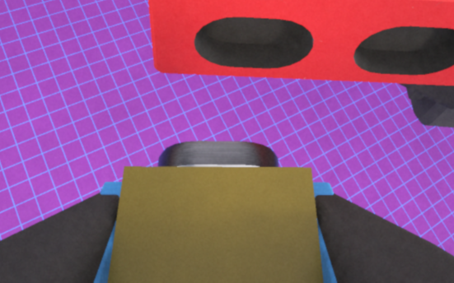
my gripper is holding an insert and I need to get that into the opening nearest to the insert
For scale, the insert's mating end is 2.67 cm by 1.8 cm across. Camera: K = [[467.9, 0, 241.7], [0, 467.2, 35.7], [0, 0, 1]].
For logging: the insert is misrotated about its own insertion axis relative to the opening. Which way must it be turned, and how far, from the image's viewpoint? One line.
clockwise 3 degrees
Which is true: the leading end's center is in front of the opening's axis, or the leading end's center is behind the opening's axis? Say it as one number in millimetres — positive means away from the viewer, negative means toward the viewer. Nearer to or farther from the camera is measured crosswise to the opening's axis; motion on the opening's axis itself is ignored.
3.6
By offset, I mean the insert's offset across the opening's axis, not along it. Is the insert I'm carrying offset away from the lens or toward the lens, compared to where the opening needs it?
It's offset away from the lens.
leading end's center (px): [218, 157]
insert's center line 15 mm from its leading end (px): [217, 226]
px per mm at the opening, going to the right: 3.9
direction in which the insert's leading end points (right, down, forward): [-0.01, -0.80, 0.60]
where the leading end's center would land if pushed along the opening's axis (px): [220, 52]
